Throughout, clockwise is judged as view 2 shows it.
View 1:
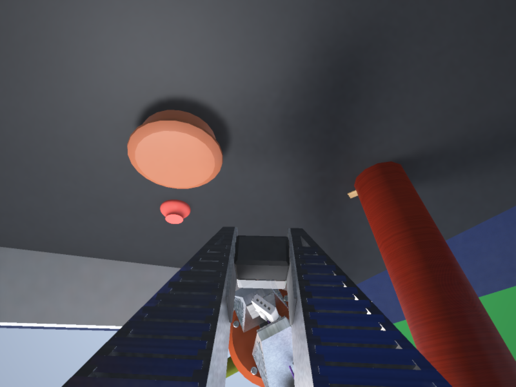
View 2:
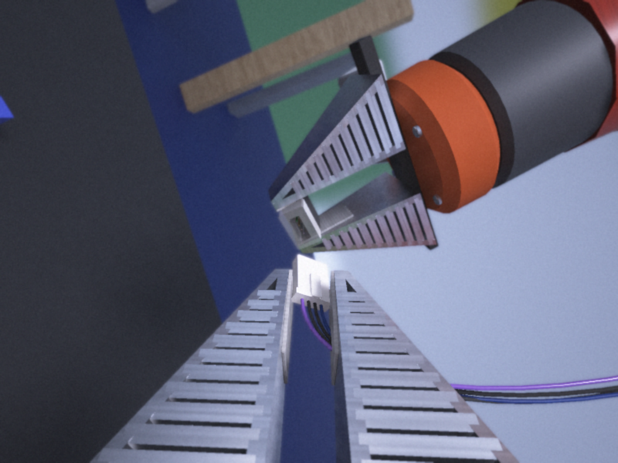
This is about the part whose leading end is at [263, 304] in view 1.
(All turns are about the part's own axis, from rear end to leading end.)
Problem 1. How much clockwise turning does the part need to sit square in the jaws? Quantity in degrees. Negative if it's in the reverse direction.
-28
